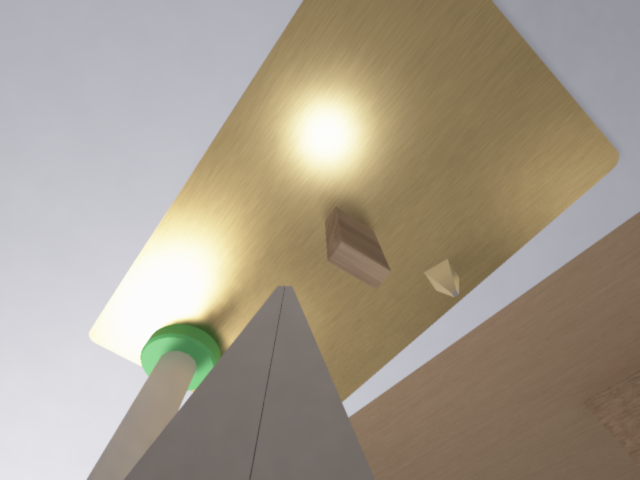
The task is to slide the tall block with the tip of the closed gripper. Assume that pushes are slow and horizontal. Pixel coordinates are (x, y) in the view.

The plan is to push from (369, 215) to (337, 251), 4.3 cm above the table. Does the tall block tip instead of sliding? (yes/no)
yes
